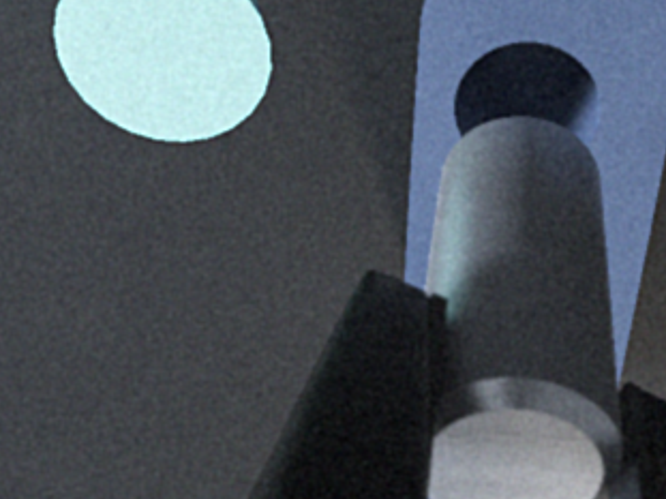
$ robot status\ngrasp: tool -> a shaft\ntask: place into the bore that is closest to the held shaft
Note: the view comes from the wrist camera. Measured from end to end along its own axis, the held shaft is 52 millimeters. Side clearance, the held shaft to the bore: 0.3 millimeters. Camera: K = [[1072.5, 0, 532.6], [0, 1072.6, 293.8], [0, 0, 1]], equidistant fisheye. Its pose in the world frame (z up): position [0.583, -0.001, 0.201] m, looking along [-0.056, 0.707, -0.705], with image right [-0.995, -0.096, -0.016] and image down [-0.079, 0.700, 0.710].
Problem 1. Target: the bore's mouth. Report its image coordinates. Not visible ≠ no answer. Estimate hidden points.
[527, 109]

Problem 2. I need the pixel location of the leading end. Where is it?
[520, 178]

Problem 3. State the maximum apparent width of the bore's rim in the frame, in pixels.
146

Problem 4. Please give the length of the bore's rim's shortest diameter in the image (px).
131

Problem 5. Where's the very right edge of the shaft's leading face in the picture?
[585, 179]

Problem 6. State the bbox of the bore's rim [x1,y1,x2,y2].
[454, 41, 600, 173]

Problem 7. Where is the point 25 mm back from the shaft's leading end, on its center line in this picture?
[517, 295]

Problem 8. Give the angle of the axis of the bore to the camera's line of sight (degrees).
25

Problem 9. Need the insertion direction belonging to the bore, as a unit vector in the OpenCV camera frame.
[0.00, -0.58, 0.82]

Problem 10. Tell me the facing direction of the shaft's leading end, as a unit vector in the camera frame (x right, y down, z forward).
[0.01, -0.62, 0.78]

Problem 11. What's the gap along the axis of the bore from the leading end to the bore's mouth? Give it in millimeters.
18.8 mm

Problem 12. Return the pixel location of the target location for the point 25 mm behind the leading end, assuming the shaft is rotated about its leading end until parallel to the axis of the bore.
[519, 285]

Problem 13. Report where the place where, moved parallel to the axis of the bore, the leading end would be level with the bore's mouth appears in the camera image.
[521, 117]

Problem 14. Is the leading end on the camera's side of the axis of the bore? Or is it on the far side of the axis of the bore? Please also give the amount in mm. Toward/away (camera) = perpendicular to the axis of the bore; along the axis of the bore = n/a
1.4 mm to the far side

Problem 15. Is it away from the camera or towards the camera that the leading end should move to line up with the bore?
Towards

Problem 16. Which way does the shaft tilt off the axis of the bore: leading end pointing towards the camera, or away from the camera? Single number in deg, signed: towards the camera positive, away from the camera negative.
3

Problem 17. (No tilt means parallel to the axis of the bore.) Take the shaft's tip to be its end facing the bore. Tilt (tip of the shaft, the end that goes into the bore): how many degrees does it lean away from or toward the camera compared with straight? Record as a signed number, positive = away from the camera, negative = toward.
-3°

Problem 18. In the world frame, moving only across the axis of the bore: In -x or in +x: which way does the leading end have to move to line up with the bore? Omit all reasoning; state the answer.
-x

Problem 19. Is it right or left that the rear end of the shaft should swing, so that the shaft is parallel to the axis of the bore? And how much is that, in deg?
0°

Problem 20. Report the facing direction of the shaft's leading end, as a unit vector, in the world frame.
[0.00, 0.12, -0.99]

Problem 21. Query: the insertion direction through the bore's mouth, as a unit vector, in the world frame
[0.00, 0.18, -0.98]
